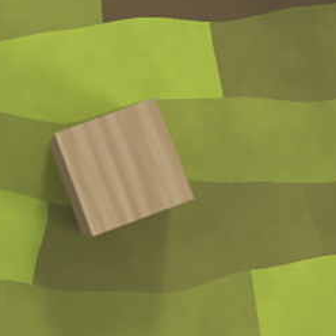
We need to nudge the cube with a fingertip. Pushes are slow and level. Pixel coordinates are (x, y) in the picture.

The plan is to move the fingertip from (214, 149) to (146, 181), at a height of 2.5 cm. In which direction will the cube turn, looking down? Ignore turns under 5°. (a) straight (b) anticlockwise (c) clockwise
c
